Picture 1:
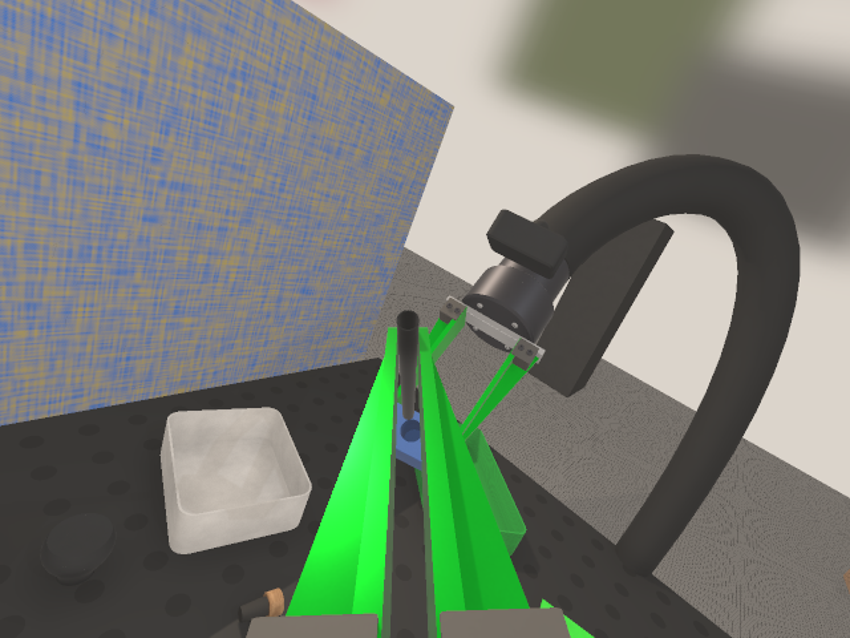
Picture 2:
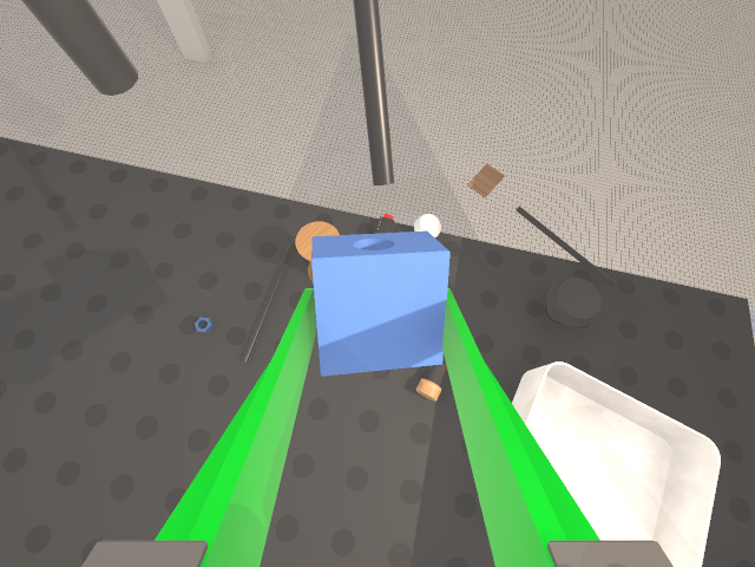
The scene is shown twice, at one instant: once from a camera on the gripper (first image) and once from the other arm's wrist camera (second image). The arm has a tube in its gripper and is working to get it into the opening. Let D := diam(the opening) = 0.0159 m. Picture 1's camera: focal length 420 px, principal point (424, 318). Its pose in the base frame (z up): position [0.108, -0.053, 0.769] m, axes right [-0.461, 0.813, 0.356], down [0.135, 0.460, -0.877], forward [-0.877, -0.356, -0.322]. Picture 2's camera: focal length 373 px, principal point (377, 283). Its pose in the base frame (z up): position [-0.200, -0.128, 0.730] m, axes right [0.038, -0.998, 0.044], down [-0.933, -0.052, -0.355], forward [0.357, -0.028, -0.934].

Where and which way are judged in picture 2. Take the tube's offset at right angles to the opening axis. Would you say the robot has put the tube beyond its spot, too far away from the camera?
No
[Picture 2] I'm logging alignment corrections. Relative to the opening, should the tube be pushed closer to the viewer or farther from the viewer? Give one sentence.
It should be pushed farther from the viewer.
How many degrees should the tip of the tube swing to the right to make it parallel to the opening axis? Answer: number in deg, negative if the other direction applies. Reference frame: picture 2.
-5.7
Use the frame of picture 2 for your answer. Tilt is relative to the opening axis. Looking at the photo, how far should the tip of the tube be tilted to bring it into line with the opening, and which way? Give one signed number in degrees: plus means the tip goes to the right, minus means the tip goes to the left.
-5.7°
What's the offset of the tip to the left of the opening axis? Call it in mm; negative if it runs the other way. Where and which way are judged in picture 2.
-4
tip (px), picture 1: (408, 414)
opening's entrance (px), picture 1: (411, 430)
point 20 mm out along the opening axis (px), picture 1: (409, 423)
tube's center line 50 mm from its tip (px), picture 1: (408, 395)
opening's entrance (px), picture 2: (374, 244)
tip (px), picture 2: (383, 183)
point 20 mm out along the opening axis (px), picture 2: (373, 190)
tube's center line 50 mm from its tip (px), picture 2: (366, 13)
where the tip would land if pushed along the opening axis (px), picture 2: (383, 247)
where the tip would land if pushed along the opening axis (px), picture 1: (410, 422)
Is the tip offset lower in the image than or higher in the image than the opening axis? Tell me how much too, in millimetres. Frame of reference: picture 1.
higher, 5 mm
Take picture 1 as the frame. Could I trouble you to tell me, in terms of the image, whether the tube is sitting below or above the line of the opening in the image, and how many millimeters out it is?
Above, 5 mm
